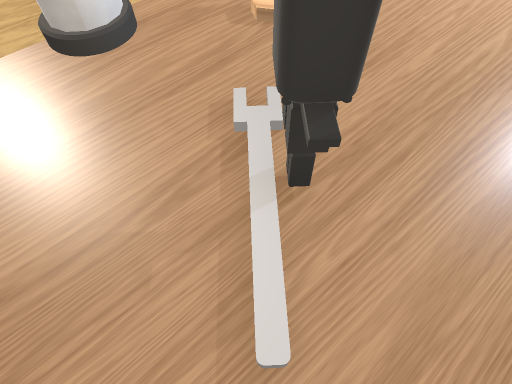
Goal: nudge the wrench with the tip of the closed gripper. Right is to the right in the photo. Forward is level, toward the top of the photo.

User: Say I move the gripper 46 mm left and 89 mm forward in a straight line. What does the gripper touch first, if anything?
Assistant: The wrench
